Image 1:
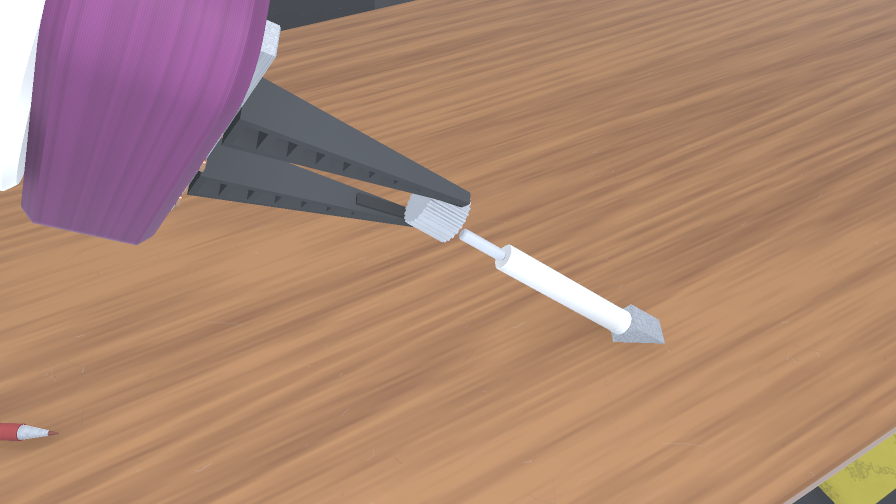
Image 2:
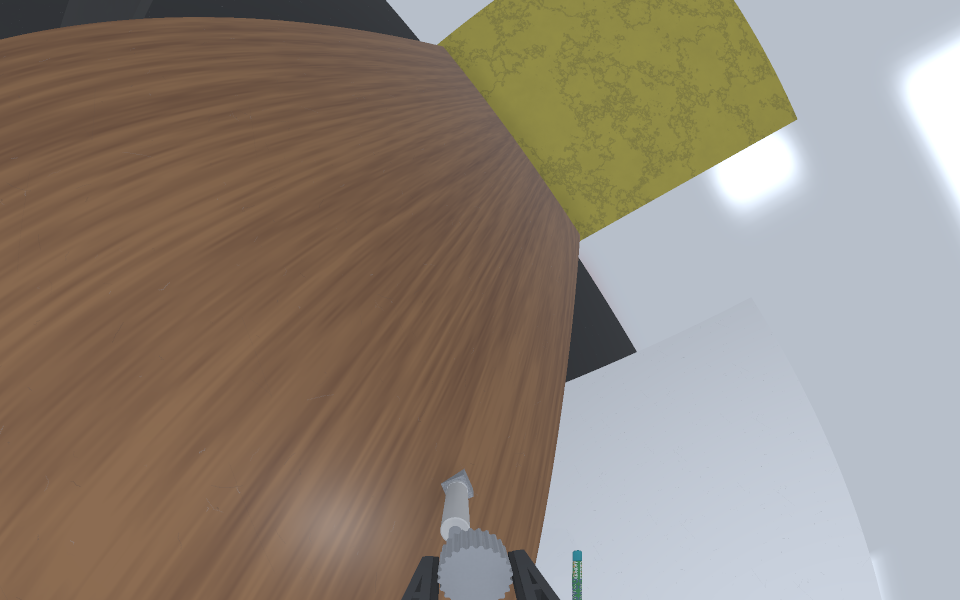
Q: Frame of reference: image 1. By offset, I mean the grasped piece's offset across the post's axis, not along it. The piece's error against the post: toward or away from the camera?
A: Toward

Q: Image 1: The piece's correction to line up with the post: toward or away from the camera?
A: Away

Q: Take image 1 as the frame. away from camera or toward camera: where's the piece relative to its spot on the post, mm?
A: toward camera, 5.7 mm

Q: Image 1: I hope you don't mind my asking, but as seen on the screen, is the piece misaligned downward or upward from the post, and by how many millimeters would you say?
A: Upward, 4.3 mm
